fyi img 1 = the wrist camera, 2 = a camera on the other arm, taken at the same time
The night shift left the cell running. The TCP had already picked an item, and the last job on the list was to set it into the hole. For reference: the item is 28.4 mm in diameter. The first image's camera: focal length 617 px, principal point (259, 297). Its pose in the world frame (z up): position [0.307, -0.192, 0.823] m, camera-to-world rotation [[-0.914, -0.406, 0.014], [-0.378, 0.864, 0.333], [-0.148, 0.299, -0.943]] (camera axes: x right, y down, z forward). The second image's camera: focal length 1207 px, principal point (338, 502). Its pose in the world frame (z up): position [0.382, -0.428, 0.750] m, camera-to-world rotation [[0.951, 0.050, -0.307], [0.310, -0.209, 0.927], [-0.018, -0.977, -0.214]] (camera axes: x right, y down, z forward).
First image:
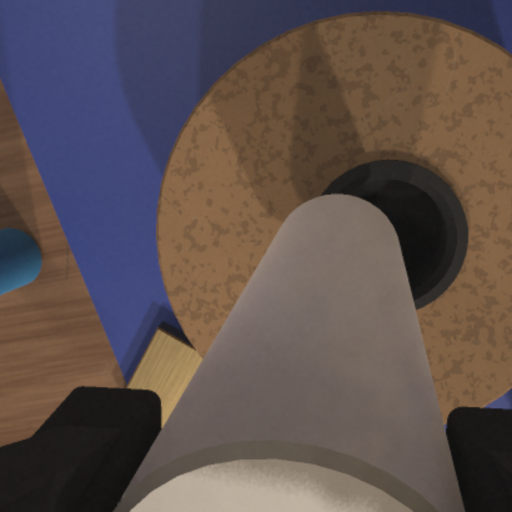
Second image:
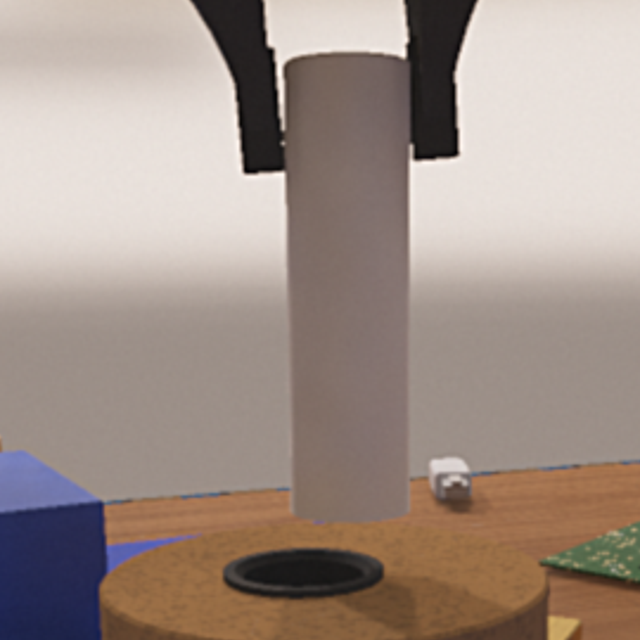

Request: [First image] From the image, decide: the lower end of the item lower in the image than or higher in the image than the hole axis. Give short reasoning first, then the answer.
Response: Tip at (336, 257), hole at (385, 241)
Gap along the axis ≈ 13.4 mm
Pushed straight in, it lands at (337, 244)
Its miss has a component of 4.4 px down in the image
Scale that way ≈ 4.01 px/mm
Offset = 4.4 / 4.01 = 1.1 mm
Answer: Lower
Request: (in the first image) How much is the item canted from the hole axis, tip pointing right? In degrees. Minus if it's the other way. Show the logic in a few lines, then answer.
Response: Tip at (336, 257)
50 mm back along its center line: (323, 342)
If it were straight, that would be at (326, 336)
The difference has a component of 2.8 px left
At about 6.73 px/mm, that's 2.8 / 6.73 = 0.4 mm
Its rear end leans asin(0.4 / 50) = 0° that way
Answer: 0
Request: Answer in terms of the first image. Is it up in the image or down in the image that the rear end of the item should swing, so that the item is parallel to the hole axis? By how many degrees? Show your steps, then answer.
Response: Tip at (336, 257)
50 mm back along its center line: (323, 342)
If it were straight, that would be at (326, 336)
The difference has a component of 5.9 px down in the image
At about 6.25 px/mm, that's 5.9 / 6.25 = 0.9 mm
Its rear end leans asin(0.9 / 50) = 1° that way, so its tip points up in the image
Answer: Up, 1°
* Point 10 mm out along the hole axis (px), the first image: (387, 250)
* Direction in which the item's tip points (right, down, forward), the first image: [0.16, -0.32, 0.94]
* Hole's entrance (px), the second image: (303, 567)
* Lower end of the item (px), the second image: (350, 510)
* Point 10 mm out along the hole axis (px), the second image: (302, 527)
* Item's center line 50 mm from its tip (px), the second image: (348, 298)
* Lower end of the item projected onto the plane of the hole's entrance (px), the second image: (351, 564)
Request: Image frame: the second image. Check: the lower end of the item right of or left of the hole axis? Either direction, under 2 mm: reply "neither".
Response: Right
